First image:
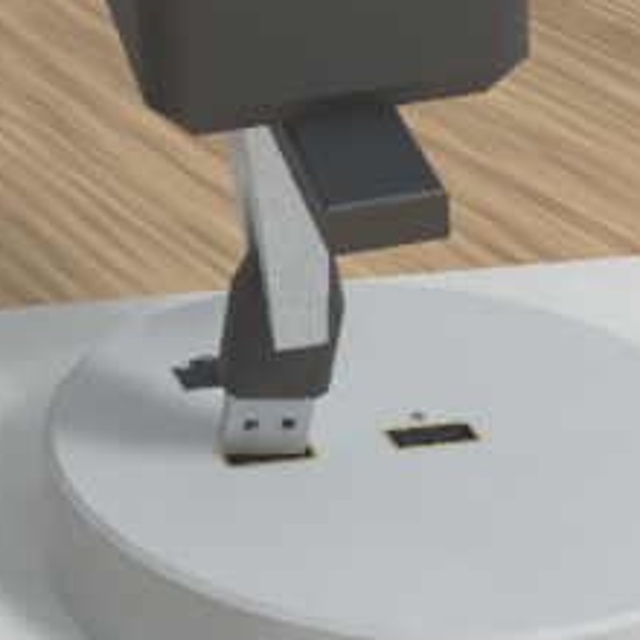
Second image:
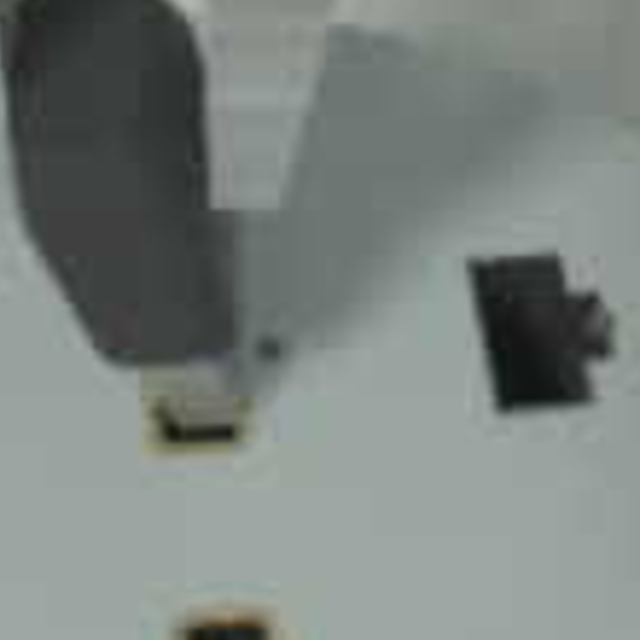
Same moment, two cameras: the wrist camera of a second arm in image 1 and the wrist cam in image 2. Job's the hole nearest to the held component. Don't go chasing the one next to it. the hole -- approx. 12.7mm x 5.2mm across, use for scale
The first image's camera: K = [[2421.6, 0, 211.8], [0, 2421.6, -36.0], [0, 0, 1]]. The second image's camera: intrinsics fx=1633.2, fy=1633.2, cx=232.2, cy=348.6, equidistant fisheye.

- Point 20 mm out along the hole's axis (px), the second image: (204, 196)
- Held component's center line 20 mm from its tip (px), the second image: (138, 189)
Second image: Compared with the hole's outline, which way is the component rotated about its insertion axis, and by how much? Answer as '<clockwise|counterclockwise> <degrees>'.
clockwise 7
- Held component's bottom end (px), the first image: (261, 444)
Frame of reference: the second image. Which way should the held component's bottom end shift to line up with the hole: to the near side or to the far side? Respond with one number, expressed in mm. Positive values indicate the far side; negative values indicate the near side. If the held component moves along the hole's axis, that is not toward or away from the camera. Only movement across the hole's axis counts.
-0.7
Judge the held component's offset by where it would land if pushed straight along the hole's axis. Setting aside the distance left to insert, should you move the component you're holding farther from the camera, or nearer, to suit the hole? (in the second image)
Nearer
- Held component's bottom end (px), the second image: (208, 345)
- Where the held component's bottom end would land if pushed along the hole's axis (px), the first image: (261, 448)
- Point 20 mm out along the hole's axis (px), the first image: (276, 322)
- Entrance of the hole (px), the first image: (267, 452)
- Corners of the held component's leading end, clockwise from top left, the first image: (217, 433), (300, 432), (306, 454), (222, 456)
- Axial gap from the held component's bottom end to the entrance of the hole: 0.8 mm
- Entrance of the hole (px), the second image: (190, 358)
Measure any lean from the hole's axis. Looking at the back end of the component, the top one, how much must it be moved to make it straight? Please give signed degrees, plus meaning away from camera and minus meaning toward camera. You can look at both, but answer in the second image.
+2°
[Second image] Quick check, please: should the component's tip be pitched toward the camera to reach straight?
Yes
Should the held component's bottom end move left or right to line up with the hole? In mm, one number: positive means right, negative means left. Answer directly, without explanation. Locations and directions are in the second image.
-1.1
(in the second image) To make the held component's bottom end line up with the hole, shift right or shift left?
Left
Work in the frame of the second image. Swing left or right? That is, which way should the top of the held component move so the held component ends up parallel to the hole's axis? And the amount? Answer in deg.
14° right
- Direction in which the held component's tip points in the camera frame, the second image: [0.18, 0.44, 0.88]
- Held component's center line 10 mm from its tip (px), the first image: (270, 389)
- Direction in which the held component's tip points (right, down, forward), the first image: [-0.12, 0.85, 0.51]
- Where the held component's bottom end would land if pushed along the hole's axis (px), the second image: (208, 350)
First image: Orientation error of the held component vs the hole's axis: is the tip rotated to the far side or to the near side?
Far side
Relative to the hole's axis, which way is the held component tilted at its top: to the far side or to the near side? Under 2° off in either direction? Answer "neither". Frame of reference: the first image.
Near side
